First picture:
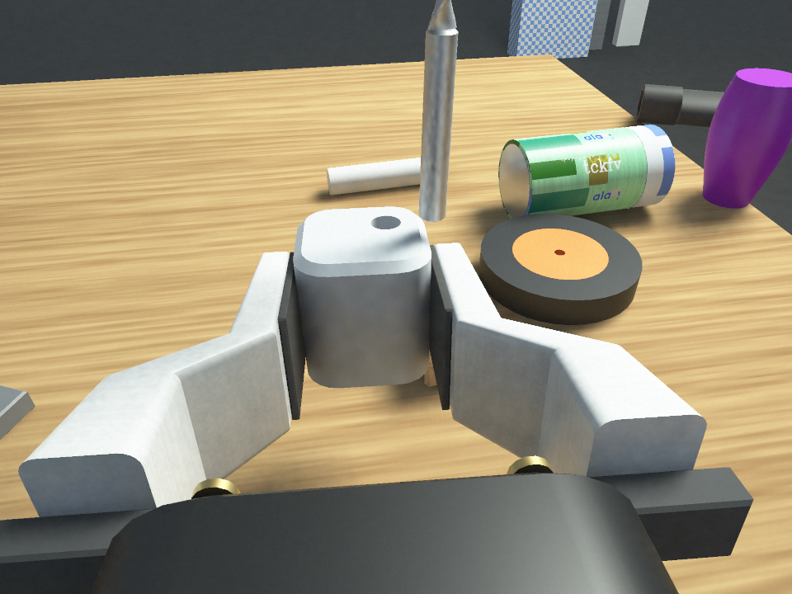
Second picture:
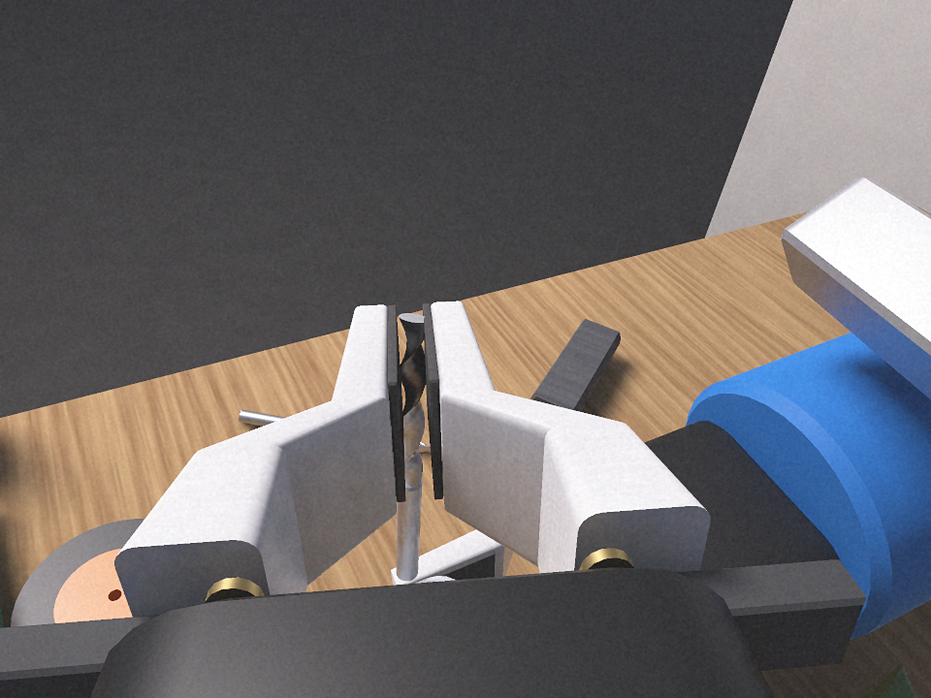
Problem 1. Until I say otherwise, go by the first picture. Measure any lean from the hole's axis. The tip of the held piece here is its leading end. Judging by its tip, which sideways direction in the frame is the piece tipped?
Left
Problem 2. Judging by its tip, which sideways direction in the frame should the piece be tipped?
Right
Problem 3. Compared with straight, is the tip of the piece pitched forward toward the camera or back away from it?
The tip is pitched back away from the camera.
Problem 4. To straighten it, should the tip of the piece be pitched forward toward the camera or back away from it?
The tip should be pitched forward toward the camera.
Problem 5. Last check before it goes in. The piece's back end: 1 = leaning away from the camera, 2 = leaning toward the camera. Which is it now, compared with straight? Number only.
2
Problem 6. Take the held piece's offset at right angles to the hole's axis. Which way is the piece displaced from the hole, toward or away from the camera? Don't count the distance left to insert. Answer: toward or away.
toward
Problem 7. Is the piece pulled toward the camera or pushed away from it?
pulled
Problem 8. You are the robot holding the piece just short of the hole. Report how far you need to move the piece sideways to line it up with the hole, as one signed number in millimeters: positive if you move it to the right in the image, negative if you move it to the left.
-9.0 mm
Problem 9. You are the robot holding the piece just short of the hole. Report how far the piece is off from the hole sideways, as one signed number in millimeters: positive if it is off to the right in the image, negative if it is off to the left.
+9.0 mm
